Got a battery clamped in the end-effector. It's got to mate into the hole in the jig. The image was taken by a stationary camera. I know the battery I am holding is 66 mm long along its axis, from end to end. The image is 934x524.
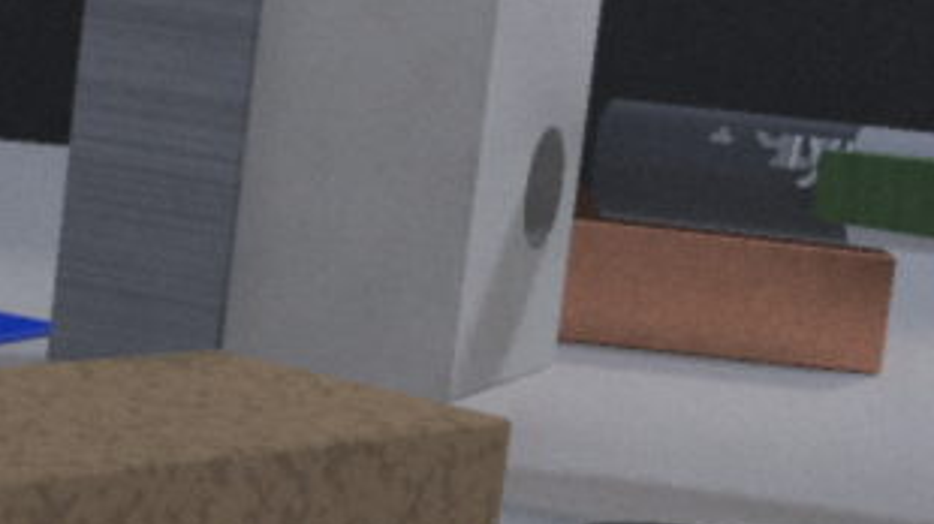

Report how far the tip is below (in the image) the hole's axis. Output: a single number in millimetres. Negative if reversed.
-6

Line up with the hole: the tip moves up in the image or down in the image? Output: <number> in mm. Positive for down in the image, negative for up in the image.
6

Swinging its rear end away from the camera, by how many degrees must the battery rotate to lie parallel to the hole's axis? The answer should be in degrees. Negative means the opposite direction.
0

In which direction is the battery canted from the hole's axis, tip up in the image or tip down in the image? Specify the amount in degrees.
3° down

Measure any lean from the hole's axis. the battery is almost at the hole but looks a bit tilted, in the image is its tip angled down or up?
its tip is angled down.

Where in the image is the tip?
(607, 157)

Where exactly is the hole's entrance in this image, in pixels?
(544, 188)

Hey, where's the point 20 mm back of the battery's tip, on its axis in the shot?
(732, 171)

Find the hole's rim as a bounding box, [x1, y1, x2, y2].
[523, 126, 564, 250]

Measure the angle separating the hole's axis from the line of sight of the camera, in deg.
73

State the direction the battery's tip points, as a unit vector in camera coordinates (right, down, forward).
[-0.96, -0.12, 0.26]

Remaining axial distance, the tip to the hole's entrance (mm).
8 mm

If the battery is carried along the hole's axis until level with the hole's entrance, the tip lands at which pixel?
(559, 150)

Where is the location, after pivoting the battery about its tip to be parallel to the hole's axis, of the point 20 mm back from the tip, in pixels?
(731, 177)
